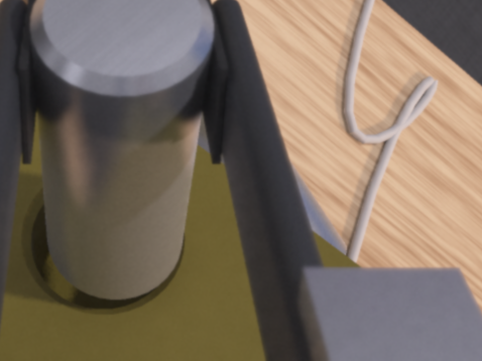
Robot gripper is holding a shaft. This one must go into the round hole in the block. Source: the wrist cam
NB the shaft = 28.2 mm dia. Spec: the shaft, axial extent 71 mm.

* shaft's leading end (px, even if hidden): x=114, y=238
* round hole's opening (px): x=102, y=234
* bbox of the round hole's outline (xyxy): [30, 171, 175, 304]
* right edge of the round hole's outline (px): x=175, y=236
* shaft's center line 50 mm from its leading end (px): x=119, y=97
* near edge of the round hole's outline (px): x=100, y=305
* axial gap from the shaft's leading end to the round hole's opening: 0.44 cm
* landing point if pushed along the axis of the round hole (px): x=114, y=248
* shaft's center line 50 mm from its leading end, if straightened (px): x=119, y=97
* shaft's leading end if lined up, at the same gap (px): x=103, y=224
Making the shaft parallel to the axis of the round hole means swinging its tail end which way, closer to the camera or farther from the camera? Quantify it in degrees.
0°
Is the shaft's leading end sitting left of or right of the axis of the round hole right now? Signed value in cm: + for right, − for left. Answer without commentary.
0.25
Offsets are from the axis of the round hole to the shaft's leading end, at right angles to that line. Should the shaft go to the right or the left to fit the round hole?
It should go to the left.
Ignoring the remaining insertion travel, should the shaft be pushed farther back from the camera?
Yes.
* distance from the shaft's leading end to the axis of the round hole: 0.41 cm
